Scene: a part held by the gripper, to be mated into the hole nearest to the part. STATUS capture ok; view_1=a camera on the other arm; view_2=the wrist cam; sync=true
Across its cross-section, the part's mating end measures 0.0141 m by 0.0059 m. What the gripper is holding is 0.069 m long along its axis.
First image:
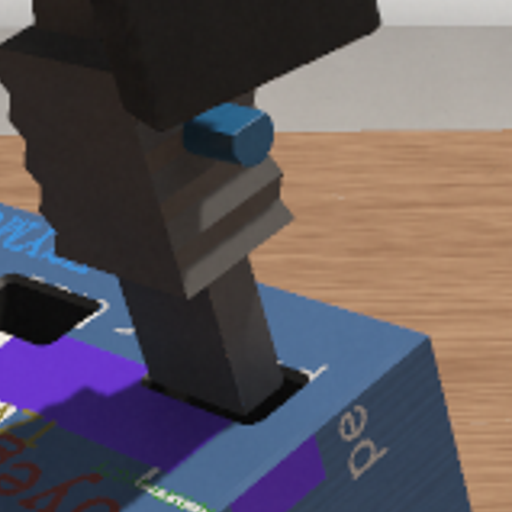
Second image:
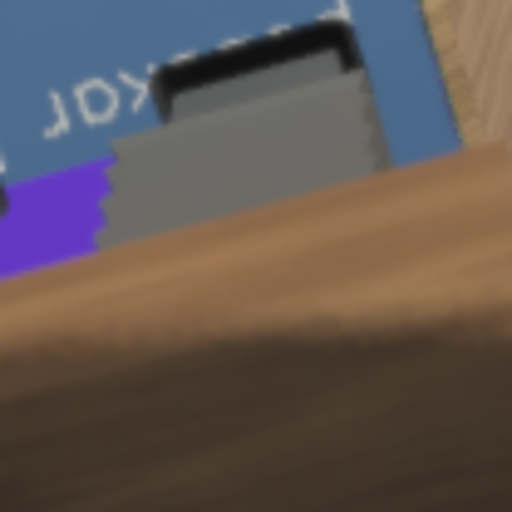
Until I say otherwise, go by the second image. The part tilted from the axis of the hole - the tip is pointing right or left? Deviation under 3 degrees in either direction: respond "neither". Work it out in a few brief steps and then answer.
Tip at (265, 102)
50 mm back along its center line: (267, 432)
If it were straight, that would be at (267, 432)
The difference has a component of 0.4 px left
At about 17.09 px/mm, that's 0.4 / 17.09 = 0.0 mm
Its rear end leans asin(0.0 / 50) = 0° that way
Answer: neither
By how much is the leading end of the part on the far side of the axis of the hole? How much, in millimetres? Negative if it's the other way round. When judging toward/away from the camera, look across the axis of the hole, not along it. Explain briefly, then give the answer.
The second image: tip at (265, 102), hole at (262, 92)
The first image: tip at (216, 383), hole at (223, 379)
Let g be the gap along the axis, d the offset away from the second image's camera, and s the offset to the right in the second image
s ≈ 0.2 mm
In the second image it looks 0.8 mm out along the axis: 0.38 g + 0.92 d = 0.8
In the first image it looks -0.1 mm out along the axis: 0.84 g - 0.18 d - 0.51 s = -0.1
Solving: g = 0.2 mm, d = 0.8 mm
Answer: 0.8
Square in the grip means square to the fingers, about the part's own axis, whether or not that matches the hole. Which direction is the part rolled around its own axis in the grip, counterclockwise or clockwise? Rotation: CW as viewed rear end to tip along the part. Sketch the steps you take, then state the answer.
Across its tip, its midline runs from (188, 124) to (342, 80)
Square in the fingers, that would run from (184, 102) to (346, 102)
So it's rolled about 17° counterclockwise
Answer: Counterclockwise
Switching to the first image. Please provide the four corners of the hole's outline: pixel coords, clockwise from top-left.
(143, 380), (195, 340), (305, 379), (252, 422)
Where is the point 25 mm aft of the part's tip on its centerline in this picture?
(152, 172)
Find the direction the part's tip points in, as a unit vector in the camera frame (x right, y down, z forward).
[0.26, 0.85, 0.45]
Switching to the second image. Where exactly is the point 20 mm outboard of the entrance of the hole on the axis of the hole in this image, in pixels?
(262, 196)
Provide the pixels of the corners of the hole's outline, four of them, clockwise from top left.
(155, 76), (342, 23), (368, 107), (184, 159)
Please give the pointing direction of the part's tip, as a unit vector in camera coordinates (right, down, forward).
[0.00, -0.33, 0.94]
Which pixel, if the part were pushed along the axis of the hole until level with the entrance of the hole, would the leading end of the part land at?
(265, 101)
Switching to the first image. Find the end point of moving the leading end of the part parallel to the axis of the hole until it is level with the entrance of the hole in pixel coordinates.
(217, 384)
